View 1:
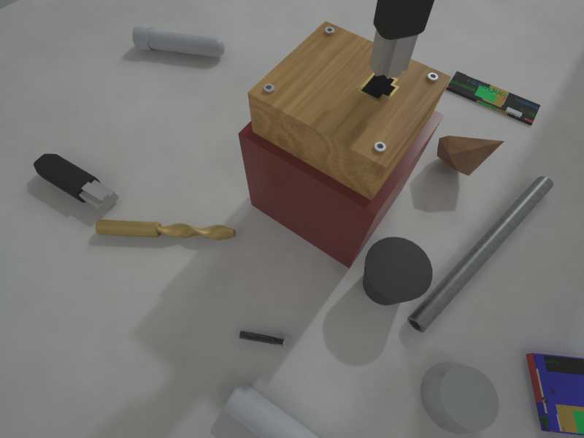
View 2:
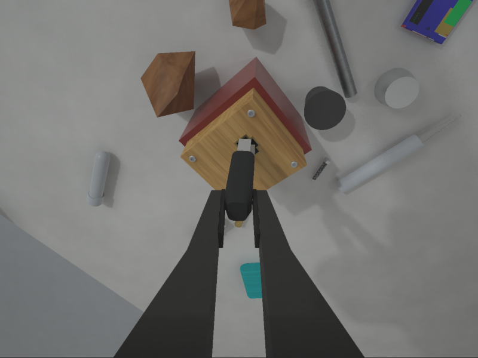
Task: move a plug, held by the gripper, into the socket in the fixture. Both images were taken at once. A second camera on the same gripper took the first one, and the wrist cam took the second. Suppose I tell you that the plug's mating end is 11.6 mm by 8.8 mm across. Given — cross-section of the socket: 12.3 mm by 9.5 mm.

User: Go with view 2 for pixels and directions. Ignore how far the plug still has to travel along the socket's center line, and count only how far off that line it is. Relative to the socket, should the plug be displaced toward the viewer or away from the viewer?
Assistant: Away from the viewer
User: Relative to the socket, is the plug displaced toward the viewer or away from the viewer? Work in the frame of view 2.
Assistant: Toward the viewer
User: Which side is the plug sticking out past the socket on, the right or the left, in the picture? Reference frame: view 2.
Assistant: left
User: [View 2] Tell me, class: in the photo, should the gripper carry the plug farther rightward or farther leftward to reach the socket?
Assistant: It should carry it farther rightward.
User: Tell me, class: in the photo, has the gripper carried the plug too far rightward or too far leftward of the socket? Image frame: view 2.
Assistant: It has carried it too far leftward.
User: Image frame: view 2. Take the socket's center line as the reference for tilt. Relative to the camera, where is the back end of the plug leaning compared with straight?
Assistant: Away from the camera
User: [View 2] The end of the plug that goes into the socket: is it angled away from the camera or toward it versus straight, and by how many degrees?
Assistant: Toward the camera, 2.4°
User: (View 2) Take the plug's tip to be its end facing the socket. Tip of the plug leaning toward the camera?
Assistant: Yes
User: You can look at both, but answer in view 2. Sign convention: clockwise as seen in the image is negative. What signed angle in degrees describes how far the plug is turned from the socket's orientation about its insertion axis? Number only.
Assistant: -40.4
